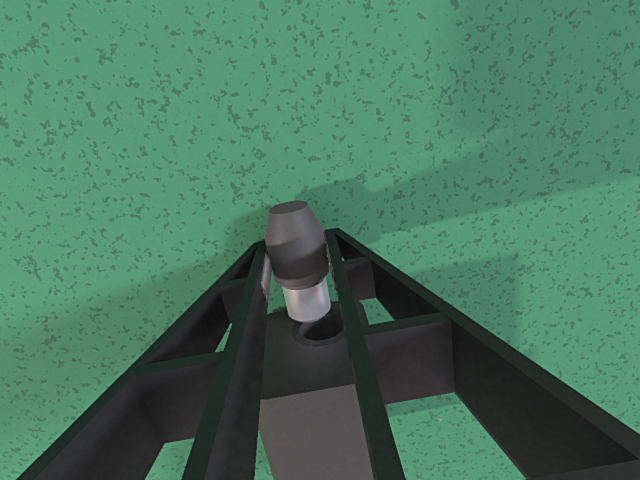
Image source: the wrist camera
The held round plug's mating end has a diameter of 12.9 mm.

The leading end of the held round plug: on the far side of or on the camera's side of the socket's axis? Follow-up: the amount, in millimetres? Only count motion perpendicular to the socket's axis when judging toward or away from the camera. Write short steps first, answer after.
Leading end at (310, 313), socket at (322, 326)
Gap along the axis ≈ 1.6 mm
Pushed straight in, it lands at (311, 318)
Its miss has a component of 9.9 px away from the camera
Scale that way ≈ 1.89 px/mm
Offset = 9.9 / 1.89 = 5.2 mm
Answer: 5.2 mm to the far side

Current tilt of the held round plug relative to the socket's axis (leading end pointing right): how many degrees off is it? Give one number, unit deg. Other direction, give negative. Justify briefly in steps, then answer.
Leading end at (310, 313)
30 mm back along its center line: (291, 221)
If it were straight, that would be at (291, 221)
The difference has a component of 0.0 px right
At about 3.68 px/mm, that's 0.0 / 3.68 = 0.0 mm
Its rear end leans asin(0.0 / 30) = 0° that way
Answer: 0

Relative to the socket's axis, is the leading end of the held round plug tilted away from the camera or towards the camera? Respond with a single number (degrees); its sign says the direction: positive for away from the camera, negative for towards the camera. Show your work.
If it were straight, the held round plug would be seen about 58° from end-on
It's seen about 58° from end-on
Its rear end leans 58 - 58 = 0°
Answer: 0
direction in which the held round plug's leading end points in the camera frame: [0.17, 0.91, 0.37]
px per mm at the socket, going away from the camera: 2.0
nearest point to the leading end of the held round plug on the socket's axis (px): (321, 321)
